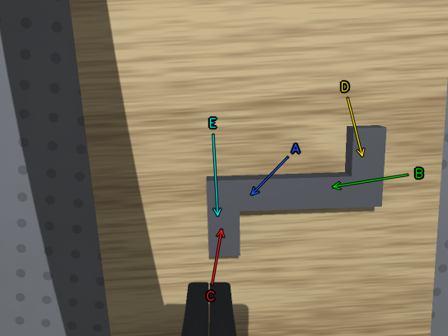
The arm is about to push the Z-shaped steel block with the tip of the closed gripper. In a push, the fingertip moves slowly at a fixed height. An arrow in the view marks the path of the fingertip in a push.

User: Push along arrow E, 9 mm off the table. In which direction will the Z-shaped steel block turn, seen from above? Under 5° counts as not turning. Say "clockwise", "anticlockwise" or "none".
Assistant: anticlockwise
